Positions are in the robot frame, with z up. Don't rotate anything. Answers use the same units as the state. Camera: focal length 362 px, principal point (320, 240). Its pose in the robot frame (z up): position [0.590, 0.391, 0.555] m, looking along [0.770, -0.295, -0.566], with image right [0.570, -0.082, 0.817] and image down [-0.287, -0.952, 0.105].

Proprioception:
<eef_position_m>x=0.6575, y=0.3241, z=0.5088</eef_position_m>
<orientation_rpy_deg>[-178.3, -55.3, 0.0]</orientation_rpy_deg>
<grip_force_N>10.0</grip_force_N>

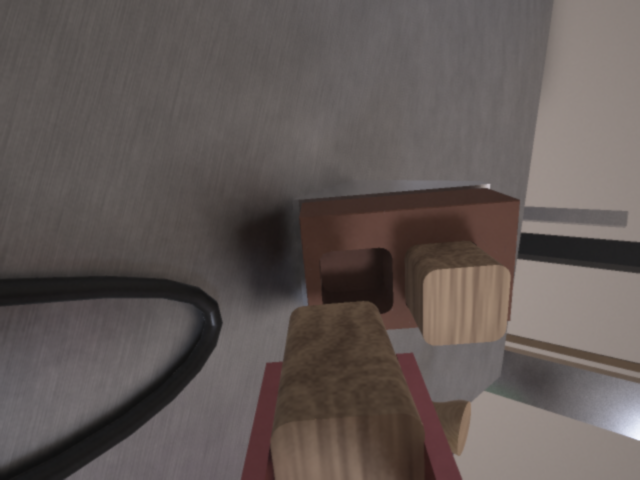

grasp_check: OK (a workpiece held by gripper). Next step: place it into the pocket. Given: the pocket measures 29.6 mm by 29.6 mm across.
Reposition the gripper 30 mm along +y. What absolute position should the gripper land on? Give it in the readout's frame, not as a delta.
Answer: x=0.6575, y=0.3541, z=0.5088
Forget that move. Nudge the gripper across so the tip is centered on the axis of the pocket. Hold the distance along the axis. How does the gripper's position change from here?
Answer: x=0.0059, y=0.0060, z=0.0084
